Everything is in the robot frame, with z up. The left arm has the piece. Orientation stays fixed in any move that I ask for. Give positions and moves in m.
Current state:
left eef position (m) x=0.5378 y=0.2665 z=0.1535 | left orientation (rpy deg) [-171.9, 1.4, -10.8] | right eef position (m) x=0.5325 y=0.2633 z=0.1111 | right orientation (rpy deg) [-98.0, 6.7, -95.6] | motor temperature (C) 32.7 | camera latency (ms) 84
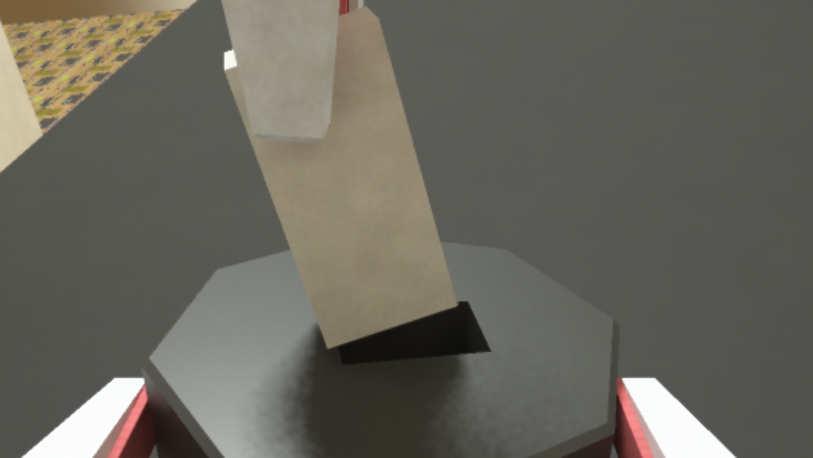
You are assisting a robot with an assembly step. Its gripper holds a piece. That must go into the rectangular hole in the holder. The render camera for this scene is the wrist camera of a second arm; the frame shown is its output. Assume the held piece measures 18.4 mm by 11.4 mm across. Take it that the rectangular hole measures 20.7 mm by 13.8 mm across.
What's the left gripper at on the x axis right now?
0.5378 m
